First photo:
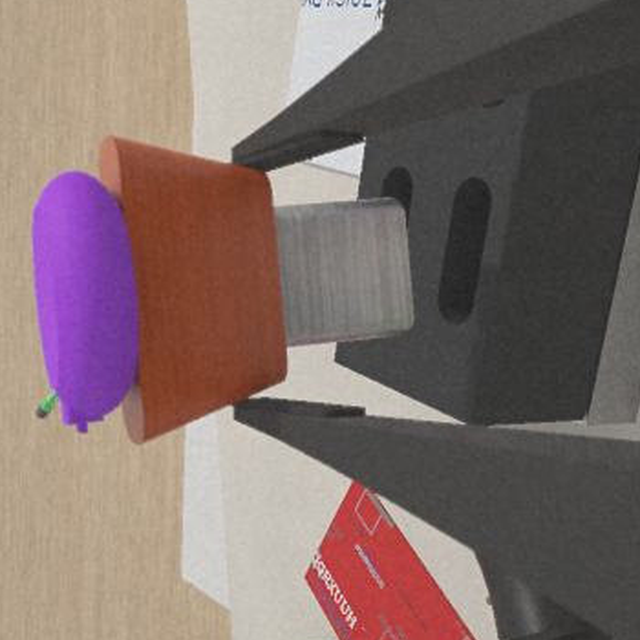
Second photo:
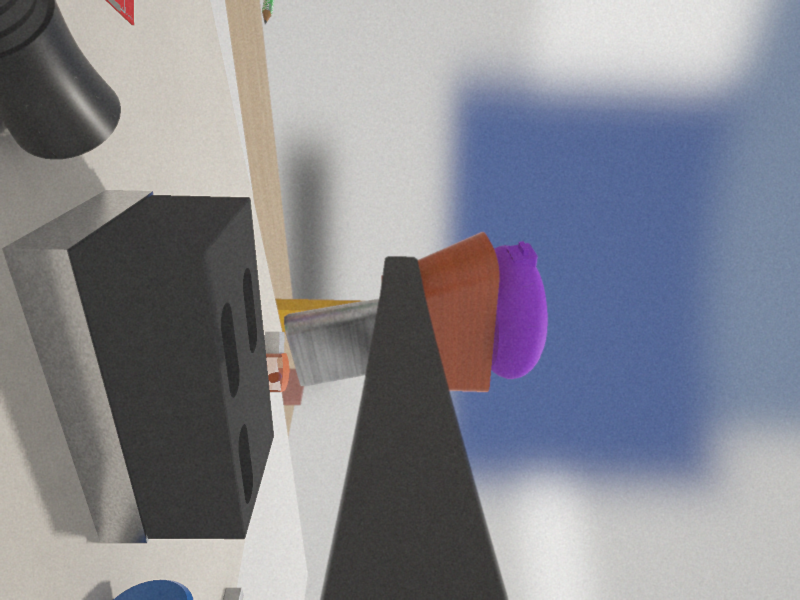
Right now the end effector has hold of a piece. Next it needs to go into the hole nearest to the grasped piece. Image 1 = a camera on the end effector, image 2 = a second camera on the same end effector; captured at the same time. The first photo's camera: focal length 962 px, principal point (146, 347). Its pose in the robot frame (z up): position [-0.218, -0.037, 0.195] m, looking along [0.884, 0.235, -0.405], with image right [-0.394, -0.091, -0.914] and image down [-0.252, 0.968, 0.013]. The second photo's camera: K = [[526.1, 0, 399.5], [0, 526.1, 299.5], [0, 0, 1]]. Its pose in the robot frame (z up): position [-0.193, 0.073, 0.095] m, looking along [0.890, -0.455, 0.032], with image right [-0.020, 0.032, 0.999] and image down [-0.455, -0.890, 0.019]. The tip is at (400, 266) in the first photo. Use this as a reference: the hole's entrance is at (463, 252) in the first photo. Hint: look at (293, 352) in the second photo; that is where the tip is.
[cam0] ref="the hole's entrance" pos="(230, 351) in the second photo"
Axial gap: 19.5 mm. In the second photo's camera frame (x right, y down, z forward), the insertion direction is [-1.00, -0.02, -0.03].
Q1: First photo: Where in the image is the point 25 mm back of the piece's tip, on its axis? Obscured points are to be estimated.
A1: (285, 276)
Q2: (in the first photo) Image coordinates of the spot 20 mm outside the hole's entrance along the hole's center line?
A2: (387, 249)
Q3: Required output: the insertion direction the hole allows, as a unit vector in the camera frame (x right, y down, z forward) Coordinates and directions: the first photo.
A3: [0.91, -0.01, 0.40]
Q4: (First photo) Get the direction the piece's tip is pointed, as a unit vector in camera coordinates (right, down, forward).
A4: [0.97, -0.10, 0.23]
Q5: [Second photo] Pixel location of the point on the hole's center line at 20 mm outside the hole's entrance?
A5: (297, 352)
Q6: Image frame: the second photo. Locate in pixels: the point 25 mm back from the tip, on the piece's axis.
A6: (376, 337)
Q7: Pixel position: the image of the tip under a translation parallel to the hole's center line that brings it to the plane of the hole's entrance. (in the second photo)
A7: (225, 351)
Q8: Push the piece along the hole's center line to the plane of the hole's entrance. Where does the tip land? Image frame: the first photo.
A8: (475, 268)
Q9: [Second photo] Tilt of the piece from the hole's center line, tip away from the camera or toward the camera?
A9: Toward
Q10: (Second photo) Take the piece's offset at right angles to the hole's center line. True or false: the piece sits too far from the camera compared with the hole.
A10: False
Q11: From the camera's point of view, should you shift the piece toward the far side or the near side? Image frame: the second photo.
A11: The far side
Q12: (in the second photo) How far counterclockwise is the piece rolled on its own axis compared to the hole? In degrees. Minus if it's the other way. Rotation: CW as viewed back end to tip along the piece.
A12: 14
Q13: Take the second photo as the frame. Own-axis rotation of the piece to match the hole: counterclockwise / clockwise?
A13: Clockwise
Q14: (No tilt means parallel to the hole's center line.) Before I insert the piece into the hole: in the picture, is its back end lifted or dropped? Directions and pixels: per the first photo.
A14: Dropped
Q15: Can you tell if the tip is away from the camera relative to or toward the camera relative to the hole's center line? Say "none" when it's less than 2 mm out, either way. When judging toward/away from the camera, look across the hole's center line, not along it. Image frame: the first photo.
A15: Toward
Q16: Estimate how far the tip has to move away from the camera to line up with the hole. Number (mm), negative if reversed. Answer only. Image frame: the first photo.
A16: 3.8
